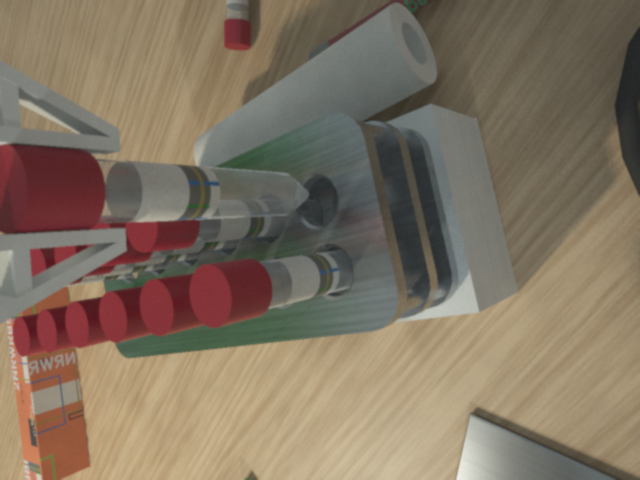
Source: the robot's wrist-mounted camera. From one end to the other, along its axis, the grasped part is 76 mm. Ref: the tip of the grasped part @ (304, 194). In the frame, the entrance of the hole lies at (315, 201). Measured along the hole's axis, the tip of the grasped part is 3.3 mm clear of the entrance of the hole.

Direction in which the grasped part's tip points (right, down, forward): [0.56, -0.06, 0.83]
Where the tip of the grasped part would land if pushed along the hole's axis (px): (312, 194)

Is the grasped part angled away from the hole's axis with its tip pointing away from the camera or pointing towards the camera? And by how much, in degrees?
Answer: Away, 3.8 deg

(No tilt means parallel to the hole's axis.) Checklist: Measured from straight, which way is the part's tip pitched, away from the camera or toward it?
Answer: The tip is pitched 3.8° away from the camera.

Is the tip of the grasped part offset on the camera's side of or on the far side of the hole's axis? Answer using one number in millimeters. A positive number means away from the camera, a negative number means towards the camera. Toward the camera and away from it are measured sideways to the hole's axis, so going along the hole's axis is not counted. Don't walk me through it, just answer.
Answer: 1.3

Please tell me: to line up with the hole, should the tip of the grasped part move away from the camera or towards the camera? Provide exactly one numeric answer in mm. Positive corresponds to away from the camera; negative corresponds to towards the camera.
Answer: -1.3

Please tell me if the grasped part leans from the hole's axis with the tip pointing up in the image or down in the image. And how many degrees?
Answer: Down, 0.4 deg

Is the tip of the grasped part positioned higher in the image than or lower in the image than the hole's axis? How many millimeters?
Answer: Higher, 1.9 mm

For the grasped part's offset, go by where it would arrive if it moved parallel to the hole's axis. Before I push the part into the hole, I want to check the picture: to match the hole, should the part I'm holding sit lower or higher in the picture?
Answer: lower
